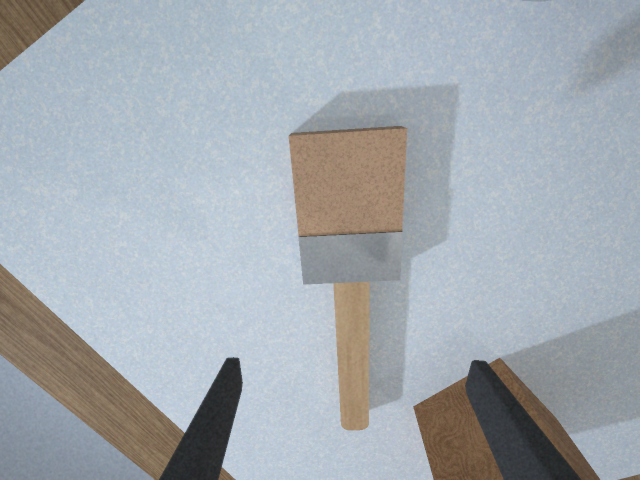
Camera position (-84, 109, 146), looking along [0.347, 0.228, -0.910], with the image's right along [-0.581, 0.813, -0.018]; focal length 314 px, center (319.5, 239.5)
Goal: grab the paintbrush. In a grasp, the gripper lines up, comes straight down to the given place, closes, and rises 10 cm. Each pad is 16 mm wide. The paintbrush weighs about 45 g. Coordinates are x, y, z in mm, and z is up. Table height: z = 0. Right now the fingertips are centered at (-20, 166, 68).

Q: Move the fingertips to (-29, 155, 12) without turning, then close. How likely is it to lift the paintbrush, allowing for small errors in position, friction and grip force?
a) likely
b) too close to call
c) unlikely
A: b
